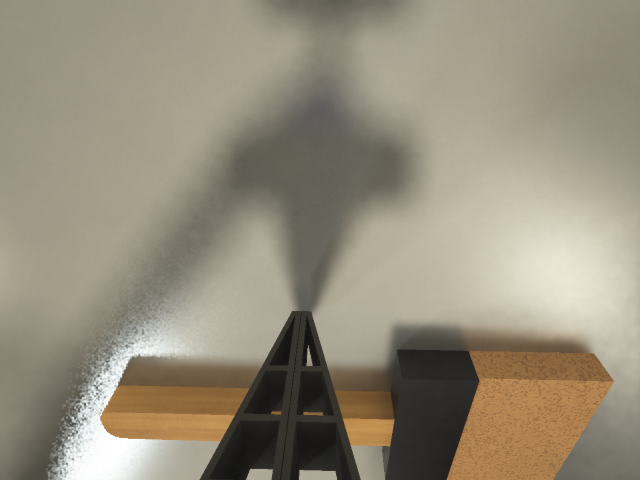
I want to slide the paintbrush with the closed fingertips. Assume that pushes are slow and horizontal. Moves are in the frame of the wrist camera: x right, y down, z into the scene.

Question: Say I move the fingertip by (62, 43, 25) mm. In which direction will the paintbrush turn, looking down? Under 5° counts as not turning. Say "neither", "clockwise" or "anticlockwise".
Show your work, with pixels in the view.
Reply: The push goes from (302, 325) to (461, 419).
In the view, it goes mostly right.
The center of mass is at (400, 419).
The push's line passes above the center of mass.
Pushing right, above the center of mass, turns it clockwise.
Answer: clockwise
